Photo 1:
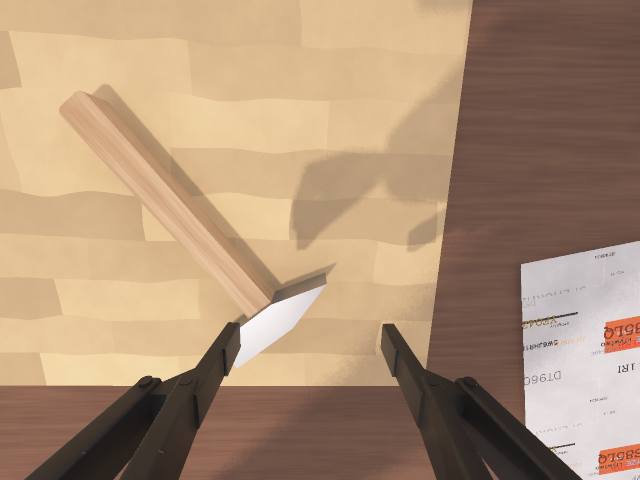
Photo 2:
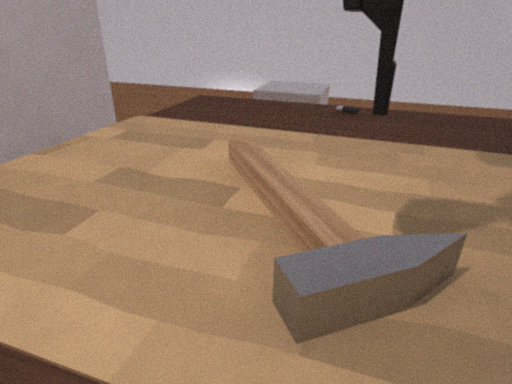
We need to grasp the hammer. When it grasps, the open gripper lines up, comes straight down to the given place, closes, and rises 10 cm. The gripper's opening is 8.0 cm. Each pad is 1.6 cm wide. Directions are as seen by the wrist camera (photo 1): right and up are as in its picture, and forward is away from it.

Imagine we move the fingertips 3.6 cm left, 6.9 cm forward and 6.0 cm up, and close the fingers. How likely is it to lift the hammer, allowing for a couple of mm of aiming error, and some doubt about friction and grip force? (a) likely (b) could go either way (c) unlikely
c

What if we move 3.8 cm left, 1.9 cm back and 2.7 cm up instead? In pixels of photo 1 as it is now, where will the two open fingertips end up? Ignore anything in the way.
(151, 293) and (314, 295)

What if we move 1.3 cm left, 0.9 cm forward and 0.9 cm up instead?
(224, 314) and (356, 315)

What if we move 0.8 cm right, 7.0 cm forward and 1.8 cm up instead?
(276, 282) and (370, 284)

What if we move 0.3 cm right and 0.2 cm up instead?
(246, 331) and (386, 332)
